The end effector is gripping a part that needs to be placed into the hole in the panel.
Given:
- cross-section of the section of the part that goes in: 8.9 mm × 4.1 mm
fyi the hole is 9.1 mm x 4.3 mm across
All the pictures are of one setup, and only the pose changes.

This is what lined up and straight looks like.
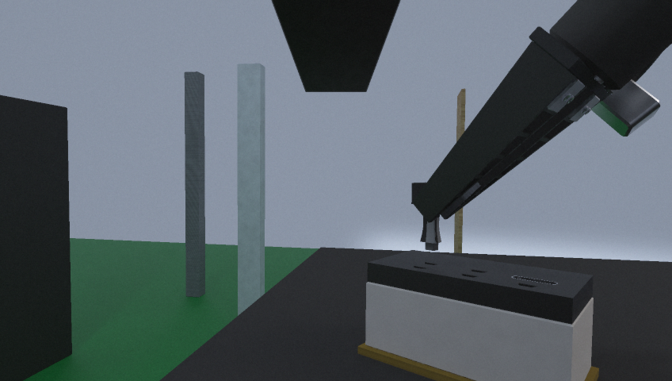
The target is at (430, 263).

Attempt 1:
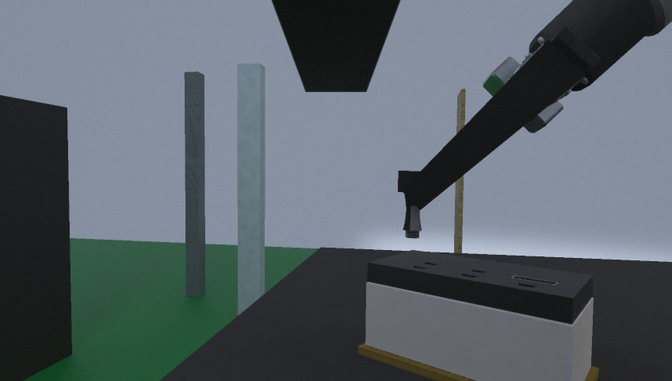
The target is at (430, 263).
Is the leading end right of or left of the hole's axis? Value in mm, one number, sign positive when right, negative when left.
-11.8
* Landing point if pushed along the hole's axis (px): (411, 262)

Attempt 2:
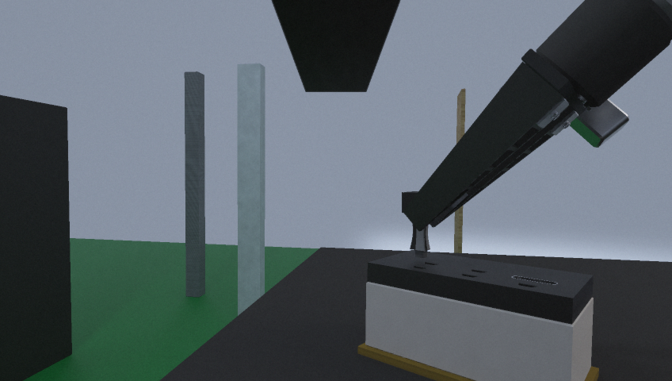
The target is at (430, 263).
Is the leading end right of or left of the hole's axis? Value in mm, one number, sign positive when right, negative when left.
-6.8
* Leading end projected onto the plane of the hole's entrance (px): (419, 260)

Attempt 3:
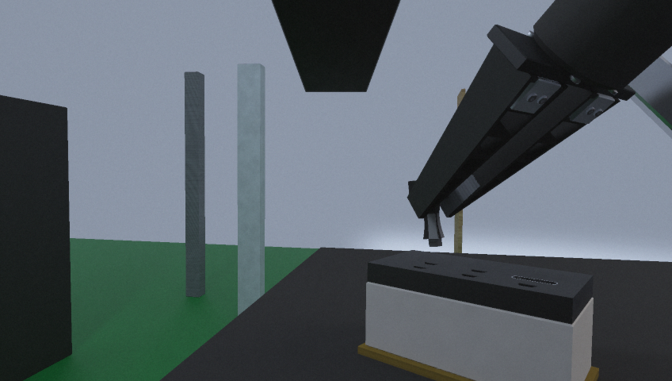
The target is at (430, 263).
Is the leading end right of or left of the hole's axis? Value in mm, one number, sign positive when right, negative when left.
2.5
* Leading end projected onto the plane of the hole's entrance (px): (434, 264)

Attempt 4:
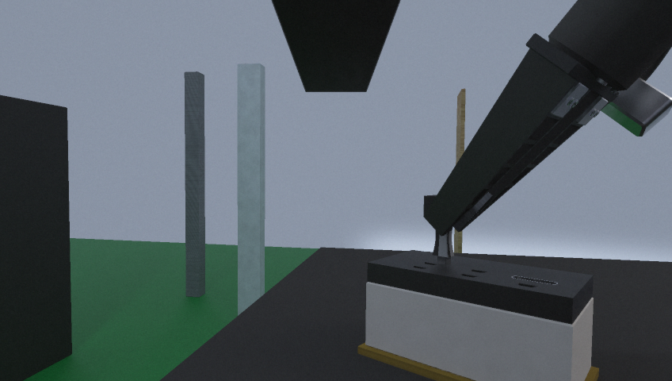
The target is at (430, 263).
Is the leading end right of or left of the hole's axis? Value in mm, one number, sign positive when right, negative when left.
7.9
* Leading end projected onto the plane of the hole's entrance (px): (443, 264)
